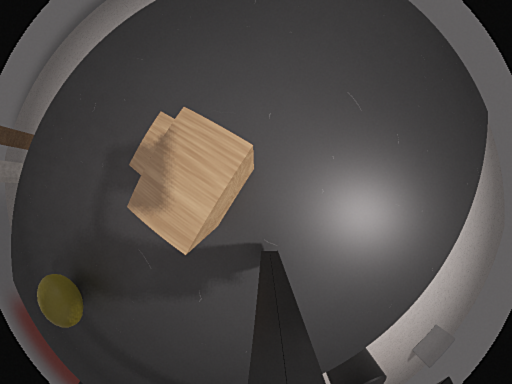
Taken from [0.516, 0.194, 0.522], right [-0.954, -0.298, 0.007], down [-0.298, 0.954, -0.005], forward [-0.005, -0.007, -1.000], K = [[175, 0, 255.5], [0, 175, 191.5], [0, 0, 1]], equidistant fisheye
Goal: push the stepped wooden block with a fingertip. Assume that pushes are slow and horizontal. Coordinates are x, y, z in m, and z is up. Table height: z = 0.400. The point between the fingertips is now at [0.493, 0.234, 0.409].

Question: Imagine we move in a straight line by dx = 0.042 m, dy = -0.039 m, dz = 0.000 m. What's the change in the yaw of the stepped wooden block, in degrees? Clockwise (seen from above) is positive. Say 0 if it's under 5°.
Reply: -13

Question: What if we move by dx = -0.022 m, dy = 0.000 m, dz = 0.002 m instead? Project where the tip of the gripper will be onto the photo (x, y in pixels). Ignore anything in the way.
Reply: [298, 267]

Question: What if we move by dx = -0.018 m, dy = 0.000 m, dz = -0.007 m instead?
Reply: [291, 261]

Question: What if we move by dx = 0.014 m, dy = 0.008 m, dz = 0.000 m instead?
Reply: [246, 264]

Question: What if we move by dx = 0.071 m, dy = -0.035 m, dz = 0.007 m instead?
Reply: [181, 177]
